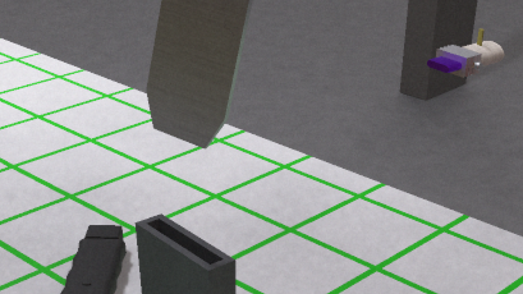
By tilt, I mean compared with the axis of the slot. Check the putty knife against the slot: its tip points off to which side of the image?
Left
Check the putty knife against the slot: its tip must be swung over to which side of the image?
Right
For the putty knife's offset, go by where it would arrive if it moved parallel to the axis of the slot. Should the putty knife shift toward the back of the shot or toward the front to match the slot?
Toward the back
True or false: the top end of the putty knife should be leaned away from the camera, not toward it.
False
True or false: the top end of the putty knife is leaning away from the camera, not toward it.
True
